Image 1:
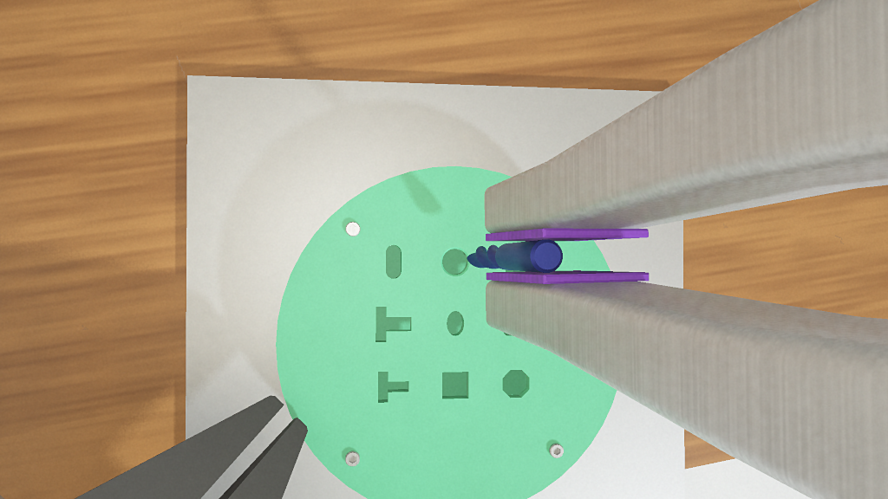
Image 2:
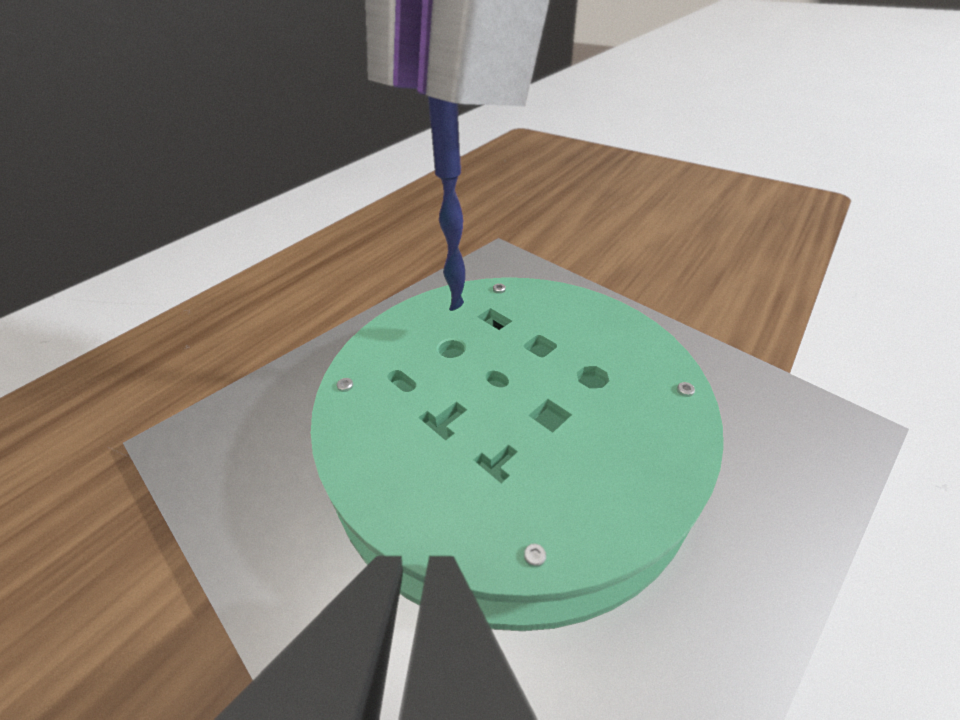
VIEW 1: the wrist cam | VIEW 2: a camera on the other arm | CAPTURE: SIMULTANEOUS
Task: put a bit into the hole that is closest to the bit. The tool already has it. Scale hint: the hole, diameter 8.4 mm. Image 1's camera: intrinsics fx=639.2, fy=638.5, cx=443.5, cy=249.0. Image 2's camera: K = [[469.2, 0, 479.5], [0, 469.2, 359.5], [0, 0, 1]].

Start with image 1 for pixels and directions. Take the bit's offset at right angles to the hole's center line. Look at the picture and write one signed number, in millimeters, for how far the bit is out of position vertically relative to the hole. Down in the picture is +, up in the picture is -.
-1 mm
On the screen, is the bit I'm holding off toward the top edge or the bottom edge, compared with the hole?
top
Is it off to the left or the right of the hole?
right
